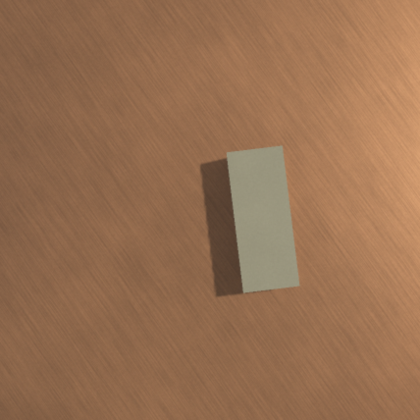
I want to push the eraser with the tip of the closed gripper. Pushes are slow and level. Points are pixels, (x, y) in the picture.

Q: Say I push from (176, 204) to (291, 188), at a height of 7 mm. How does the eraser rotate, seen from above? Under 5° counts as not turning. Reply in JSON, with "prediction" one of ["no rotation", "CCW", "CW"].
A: {"prediction": "CW"}

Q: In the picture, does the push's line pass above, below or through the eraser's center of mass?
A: Above it

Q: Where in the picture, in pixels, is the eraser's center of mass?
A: (263, 219)

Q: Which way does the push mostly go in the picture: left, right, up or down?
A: right
